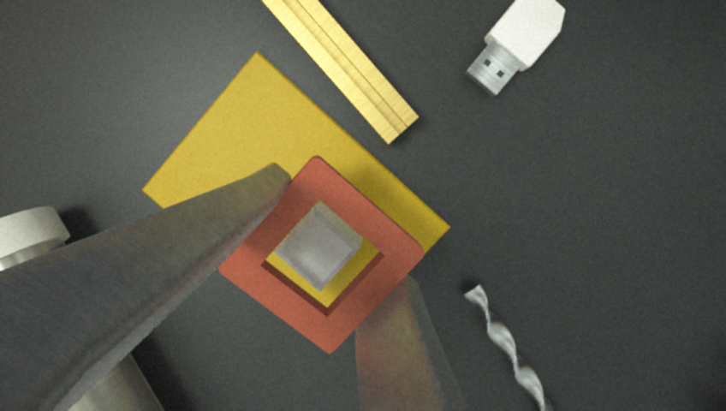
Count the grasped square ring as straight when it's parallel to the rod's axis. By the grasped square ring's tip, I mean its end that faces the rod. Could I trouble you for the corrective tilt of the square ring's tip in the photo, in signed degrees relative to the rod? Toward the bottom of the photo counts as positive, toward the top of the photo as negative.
+6.1°
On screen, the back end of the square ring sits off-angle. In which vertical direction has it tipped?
Down
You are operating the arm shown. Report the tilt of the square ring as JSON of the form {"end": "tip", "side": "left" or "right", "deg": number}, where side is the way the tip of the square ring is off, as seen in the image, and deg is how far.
{"end": "tip", "side": "left", "deg": 7.8}
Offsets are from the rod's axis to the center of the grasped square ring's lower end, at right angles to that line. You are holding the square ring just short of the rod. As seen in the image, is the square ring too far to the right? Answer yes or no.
Yes
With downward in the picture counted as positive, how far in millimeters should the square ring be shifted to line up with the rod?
+1.5 mm
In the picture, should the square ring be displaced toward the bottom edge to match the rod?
Yes
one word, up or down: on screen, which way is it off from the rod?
up
